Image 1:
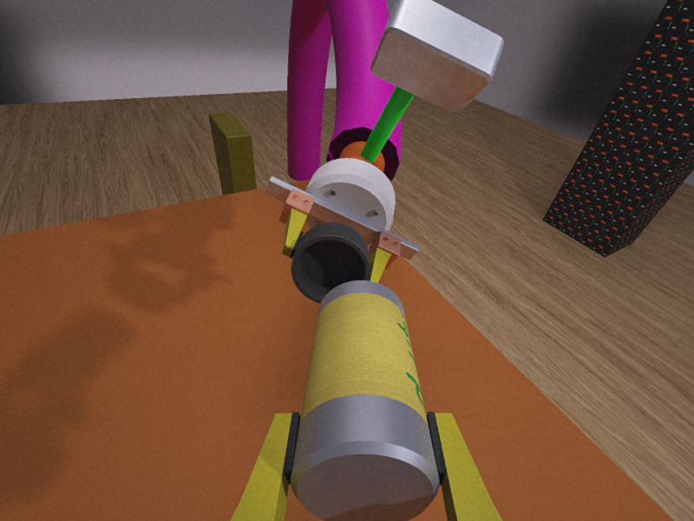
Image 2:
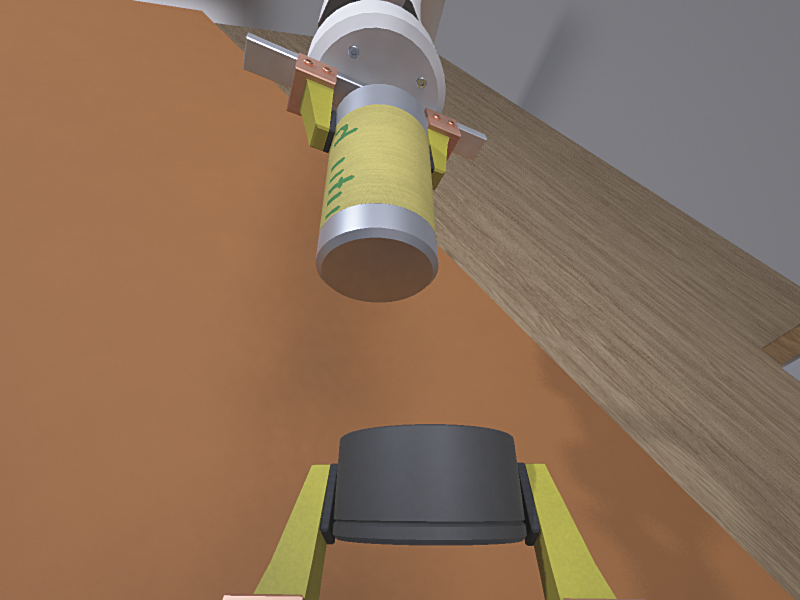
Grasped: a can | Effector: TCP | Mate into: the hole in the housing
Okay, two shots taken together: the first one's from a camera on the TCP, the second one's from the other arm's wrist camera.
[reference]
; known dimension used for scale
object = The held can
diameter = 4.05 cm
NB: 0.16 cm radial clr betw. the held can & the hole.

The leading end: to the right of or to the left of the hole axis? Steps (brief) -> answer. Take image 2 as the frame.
Leading end at (377, 274), hole at (425, 440)
Gap along the axis ≈ 50.4 mm
Pushed straight in, it lands at (371, 433)
Its miss has a component of 54.3 px left
Scale that way ≈ 3.6 px/mm
Offset = 54.3 / 3.6 = 15.1 mm
So: Left
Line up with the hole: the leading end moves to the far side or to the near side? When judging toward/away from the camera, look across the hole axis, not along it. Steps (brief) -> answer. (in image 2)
Image 2: leading end at (377, 274), hole at (425, 440)
Image 1: leading end at (360, 314), hole at (330, 272)
Let g be the gap along the axis, d the offset away from image 2's camera, and s the offset to the right in image 2
s ≈ -15.1 mm
In image 2 it looks 51.6 mm out along the axis: 0.99 g - 0.15 d - 0.01 s = 51.6
In image 1 it looks 17.7 mm out along the axis: 0.47 g + 0.86 d - 0.21 s = 17.7
Solving: g = 50.4 mm, d = -10.6 mm
So: Far side
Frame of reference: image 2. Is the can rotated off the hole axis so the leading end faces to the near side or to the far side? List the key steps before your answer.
Leading end at (377, 274)
50 mm back along its center line: (379, 171)
If it were straight, that would be at (381, 167)
The difference has a component of 4.0 px to the far side
At about 1.99 px/mm, that's 4.0 / 1.99 = 2.0 mm
Its tail end leans asin(2.0 / 50) = 2° that way, so its leading end points to the near side
So: Near side
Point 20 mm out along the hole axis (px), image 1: (328, 288)
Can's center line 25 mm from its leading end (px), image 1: (361, 352)
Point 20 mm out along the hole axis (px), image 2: (423, 374)
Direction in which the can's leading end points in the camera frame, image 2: [0.01, 0.85, -0.52]
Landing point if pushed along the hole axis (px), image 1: (359, 266)
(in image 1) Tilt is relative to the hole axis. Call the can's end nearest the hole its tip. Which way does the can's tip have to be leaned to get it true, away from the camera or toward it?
Away
